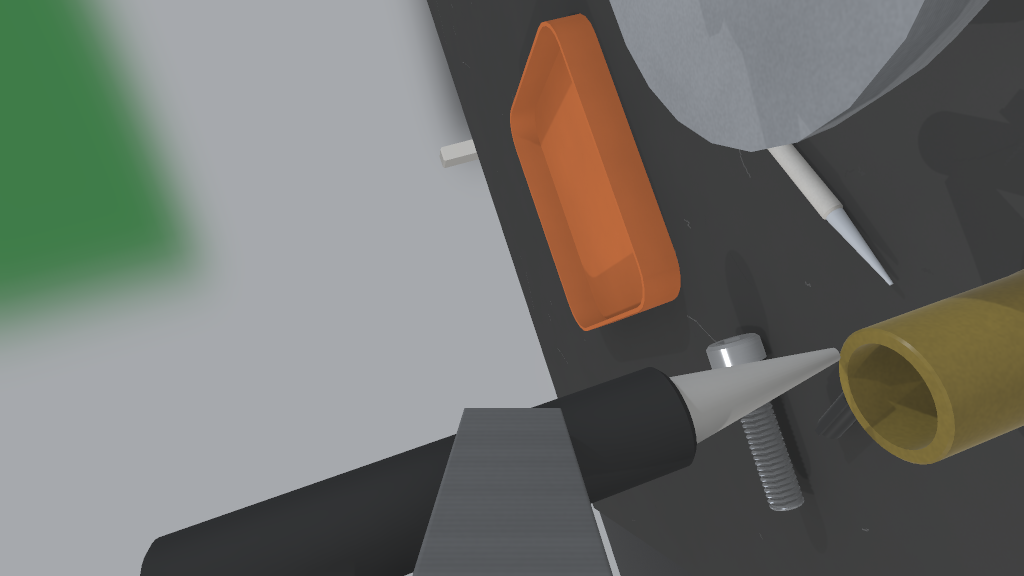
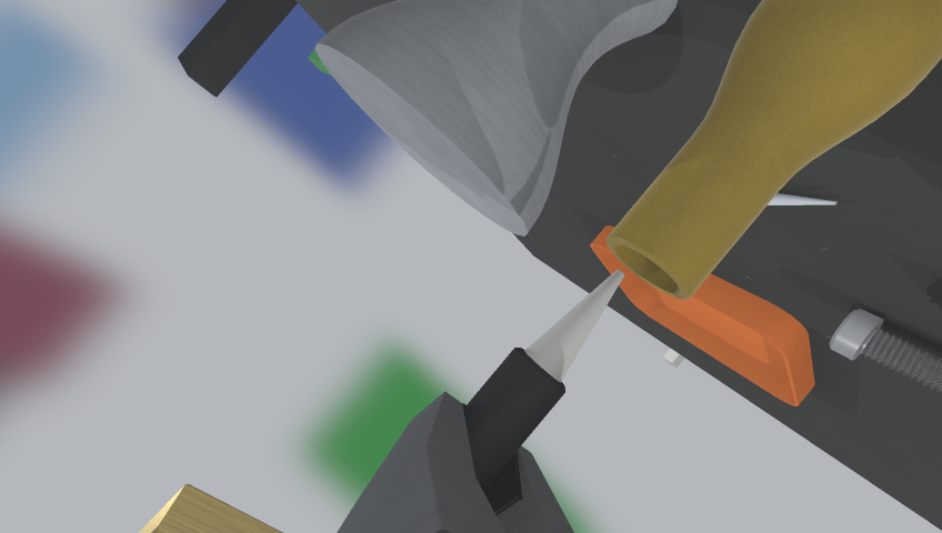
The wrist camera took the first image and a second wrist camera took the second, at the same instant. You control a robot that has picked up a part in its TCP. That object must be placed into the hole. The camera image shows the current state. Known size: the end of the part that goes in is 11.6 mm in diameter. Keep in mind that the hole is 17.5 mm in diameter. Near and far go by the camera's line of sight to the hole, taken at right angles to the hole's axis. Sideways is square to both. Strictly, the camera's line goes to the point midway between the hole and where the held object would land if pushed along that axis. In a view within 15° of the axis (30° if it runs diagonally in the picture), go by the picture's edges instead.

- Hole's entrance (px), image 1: (889, 396)
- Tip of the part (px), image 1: (835, 354)
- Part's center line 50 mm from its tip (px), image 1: (558, 455)
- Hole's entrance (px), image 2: (645, 268)
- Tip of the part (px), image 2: (620, 272)
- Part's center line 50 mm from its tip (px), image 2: (492, 426)
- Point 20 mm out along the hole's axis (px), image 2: (589, 336)
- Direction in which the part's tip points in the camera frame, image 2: [0.64, -0.76, 0.02]
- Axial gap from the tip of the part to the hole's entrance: 2 mm
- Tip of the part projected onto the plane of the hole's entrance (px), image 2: (626, 265)
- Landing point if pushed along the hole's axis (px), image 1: (846, 350)

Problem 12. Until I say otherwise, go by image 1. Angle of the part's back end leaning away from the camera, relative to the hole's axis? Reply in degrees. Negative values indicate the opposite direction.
0

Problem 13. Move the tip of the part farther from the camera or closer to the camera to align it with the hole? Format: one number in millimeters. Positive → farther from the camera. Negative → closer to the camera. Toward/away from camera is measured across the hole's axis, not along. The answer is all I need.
-4

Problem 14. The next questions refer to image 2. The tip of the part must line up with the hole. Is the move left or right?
Right
